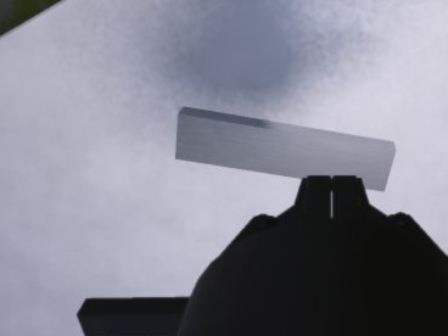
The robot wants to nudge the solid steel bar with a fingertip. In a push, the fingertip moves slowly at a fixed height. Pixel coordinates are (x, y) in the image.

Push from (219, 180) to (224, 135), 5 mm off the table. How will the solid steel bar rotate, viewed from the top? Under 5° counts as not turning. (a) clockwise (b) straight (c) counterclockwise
a
